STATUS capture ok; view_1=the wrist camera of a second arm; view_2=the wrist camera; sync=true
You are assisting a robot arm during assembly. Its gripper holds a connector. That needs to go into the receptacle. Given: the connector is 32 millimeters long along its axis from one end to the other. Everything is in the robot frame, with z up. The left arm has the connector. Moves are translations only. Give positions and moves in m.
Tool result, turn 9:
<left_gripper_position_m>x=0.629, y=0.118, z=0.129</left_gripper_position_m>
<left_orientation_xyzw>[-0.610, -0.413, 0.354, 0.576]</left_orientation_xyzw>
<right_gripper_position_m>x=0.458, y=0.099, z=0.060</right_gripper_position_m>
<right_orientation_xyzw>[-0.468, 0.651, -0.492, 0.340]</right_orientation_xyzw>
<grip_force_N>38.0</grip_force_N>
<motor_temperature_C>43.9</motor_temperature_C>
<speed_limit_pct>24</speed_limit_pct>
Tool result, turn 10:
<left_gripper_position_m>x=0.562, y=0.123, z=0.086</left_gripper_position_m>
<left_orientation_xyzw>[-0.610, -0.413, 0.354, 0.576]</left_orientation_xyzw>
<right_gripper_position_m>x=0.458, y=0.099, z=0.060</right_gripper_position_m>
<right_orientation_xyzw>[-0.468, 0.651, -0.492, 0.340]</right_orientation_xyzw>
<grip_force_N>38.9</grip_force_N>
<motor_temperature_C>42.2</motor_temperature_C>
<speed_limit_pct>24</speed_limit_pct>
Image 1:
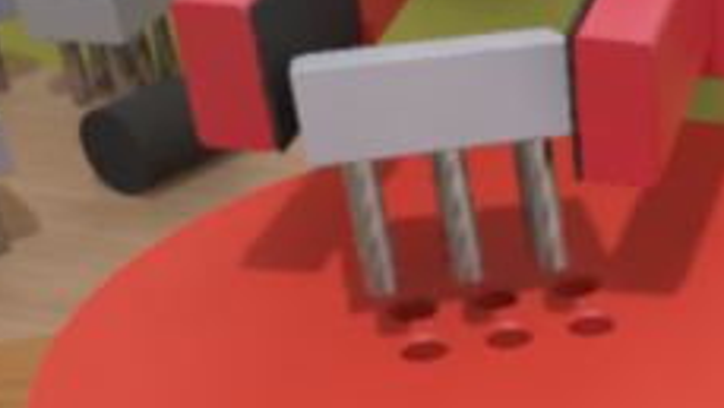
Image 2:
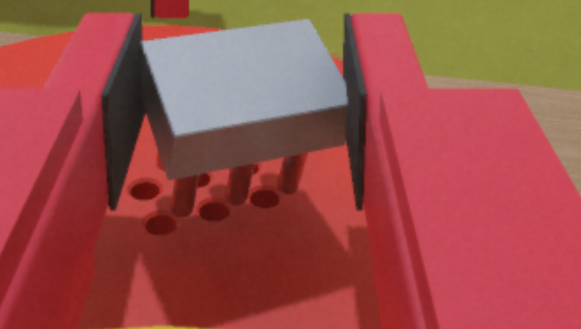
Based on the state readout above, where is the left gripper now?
x=0.562, y=0.123, z=0.086
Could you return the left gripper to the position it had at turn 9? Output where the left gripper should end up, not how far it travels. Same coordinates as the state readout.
x=0.629, y=0.118, z=0.129
